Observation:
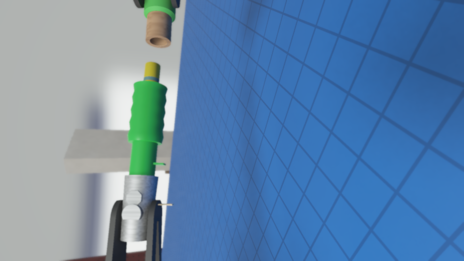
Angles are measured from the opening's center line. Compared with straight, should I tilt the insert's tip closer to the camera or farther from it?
Closer to the camera.
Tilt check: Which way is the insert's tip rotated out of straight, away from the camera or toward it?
The tip is rotated 2° away from the camera.
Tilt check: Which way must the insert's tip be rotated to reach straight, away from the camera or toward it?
The tip must be rotated 2° toward the camera.
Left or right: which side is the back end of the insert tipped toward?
Left
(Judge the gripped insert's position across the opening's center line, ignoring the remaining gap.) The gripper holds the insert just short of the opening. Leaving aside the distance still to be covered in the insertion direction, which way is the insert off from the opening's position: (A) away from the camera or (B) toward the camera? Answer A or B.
A
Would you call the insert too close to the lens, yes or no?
No
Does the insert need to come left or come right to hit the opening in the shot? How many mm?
Right, 1.7 mm
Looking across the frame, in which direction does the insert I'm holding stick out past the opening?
To the left.
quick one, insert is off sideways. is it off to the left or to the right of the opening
to the left
